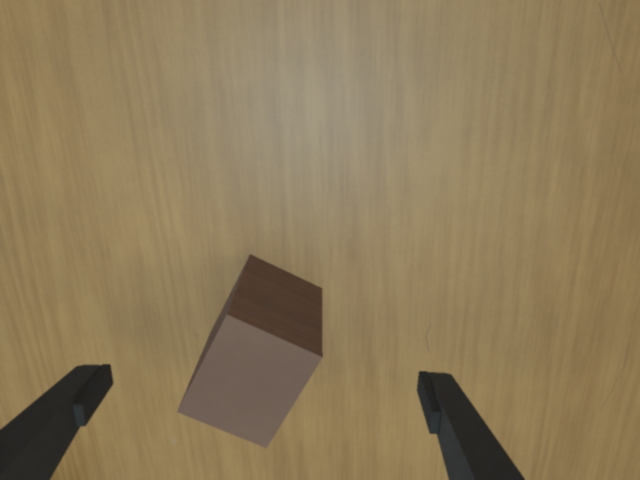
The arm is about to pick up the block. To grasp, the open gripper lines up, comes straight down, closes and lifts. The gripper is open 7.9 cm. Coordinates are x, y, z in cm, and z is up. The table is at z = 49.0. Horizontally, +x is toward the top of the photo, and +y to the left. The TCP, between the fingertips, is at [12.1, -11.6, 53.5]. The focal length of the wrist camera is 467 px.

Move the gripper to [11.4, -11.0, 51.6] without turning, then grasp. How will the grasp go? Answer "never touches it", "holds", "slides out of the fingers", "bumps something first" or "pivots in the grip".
holds

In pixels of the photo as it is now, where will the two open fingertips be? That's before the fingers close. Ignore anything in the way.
[123, 353] and [384, 359]

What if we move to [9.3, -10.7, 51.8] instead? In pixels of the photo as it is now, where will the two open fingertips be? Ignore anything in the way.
[120, 415] and [371, 421]
